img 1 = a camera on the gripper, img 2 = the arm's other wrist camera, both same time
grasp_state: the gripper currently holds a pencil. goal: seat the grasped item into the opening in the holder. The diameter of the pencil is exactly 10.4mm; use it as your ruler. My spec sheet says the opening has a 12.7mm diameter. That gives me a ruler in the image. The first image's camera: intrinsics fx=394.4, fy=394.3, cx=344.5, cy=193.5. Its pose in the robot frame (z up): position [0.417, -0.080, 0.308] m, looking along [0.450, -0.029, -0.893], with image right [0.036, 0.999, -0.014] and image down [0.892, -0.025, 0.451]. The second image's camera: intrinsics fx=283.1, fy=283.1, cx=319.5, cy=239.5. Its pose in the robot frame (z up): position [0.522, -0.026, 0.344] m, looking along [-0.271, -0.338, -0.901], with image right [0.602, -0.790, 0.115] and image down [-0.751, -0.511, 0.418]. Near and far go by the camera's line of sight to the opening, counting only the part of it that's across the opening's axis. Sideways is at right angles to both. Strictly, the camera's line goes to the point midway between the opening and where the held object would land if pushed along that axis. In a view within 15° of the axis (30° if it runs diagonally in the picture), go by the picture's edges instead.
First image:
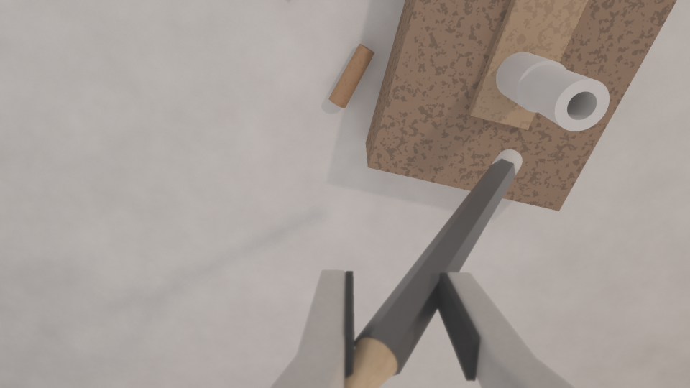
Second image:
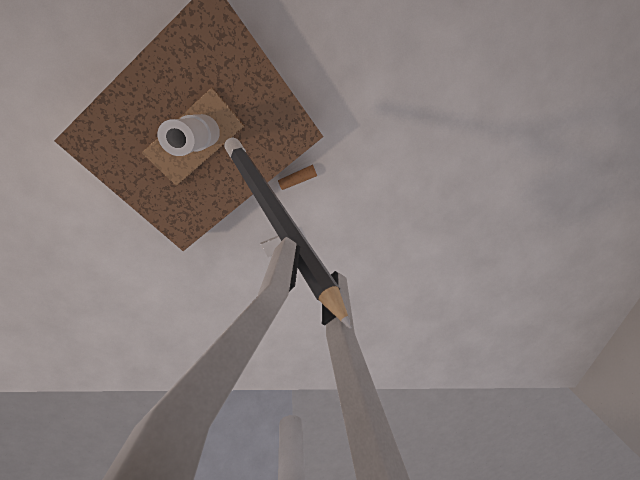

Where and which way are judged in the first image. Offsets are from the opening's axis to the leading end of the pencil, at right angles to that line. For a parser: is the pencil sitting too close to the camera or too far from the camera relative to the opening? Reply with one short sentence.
It is too close to the camera.
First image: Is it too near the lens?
Yes
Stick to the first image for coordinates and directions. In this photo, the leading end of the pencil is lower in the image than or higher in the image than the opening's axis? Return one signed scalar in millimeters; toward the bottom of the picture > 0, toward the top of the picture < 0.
34.9
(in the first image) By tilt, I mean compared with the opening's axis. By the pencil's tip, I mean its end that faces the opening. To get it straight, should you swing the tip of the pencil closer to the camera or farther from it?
closer
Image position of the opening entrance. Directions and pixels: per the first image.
(581, 106)
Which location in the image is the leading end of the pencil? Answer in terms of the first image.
(510, 160)
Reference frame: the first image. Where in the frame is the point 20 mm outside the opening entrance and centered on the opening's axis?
(608, 118)
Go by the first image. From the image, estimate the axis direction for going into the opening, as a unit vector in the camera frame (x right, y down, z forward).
[0.01, -0.45, 0.89]
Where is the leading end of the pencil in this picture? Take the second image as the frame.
(232, 144)
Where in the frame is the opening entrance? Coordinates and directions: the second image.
(176, 138)
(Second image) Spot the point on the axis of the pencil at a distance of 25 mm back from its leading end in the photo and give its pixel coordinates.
(244, 163)
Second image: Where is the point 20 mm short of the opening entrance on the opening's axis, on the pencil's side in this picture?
(164, 141)
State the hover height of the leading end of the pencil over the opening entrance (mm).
11.0
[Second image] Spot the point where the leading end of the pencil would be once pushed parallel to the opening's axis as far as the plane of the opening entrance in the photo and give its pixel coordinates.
(234, 142)
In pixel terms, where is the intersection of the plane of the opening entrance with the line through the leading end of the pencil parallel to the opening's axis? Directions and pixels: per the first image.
(501, 151)
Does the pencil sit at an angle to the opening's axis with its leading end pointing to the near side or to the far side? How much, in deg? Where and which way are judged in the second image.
16 degrees to the far side
